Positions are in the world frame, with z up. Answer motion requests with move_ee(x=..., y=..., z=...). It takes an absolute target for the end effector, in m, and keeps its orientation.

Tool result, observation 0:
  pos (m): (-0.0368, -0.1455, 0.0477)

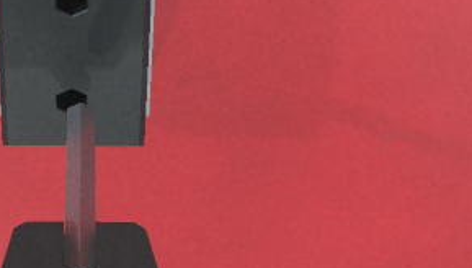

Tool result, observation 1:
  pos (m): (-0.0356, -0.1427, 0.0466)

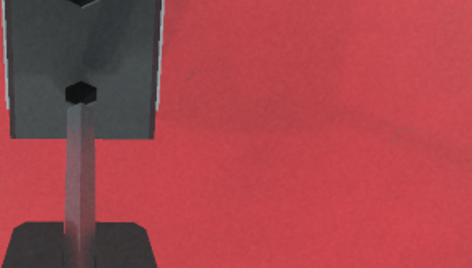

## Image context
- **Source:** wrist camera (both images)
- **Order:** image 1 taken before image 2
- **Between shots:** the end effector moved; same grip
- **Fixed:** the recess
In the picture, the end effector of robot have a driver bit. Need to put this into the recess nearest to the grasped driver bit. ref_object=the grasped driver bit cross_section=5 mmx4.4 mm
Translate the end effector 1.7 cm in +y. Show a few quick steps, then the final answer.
Now at (-0.0356, -0.1427, 0.0466)
Move by (0.0000, 0.0170, 0.0000)
x: -0.0356 + 0.0000 = -0.0356
y: -0.1427 + 0.0170 = -0.1257
z: 0.0466 + 0.0000 = 0.0466
Final answer: move_ee(x=-0.0356, y=-0.1257, z=0.0466)
